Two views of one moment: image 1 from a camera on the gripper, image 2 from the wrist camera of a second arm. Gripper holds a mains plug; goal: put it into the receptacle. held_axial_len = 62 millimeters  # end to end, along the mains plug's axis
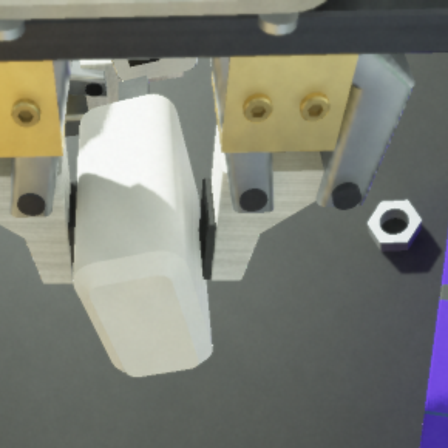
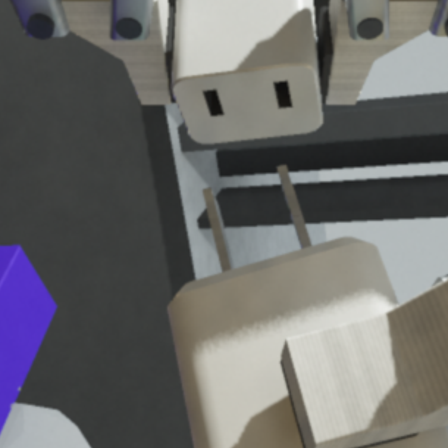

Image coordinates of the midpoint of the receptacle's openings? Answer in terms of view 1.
(137, 39)
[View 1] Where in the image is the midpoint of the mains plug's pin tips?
(140, 105)
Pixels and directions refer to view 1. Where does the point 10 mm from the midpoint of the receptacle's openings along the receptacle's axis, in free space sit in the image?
(138, 73)
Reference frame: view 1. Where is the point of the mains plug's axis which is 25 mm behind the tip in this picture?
(143, 183)
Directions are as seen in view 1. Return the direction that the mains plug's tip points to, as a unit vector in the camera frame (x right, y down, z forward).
[-0.01, -0.82, 0.57]
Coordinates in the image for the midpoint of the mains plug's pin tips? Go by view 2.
(246, 185)
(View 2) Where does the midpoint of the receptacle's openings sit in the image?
(248, 99)
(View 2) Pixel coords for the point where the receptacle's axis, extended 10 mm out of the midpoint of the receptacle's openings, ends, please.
(248, 144)
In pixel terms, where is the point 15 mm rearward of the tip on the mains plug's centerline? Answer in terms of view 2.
(269, 264)
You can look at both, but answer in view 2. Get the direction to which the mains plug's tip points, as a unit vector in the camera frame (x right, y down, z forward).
[-0.23, -0.82, 0.52]
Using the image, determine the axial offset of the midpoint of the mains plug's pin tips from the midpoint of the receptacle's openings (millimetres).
18.4
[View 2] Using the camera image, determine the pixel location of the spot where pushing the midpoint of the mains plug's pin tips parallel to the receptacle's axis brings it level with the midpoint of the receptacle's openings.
(245, 99)
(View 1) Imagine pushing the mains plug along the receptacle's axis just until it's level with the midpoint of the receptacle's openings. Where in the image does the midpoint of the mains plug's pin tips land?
(137, 41)
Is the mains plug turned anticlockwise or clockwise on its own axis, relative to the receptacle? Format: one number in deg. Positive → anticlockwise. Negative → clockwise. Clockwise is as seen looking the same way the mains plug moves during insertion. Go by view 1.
0.0
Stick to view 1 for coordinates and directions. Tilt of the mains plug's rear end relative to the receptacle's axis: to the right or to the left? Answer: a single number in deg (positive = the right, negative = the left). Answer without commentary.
-0.6
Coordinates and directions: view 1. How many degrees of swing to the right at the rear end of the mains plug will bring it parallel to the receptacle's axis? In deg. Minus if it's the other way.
0.6
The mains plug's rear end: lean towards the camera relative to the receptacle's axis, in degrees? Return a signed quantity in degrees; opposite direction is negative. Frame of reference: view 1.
12.9
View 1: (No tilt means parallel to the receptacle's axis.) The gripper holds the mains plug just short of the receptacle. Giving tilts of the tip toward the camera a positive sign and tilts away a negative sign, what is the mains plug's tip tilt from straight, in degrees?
-12.9°
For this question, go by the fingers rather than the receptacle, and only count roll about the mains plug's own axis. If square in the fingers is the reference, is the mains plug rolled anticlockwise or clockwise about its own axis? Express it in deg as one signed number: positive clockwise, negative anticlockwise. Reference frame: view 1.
-14.0
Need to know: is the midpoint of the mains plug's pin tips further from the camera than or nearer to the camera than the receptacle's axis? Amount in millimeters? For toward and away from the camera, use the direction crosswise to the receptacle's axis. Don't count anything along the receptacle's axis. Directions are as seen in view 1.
0.4 mm further
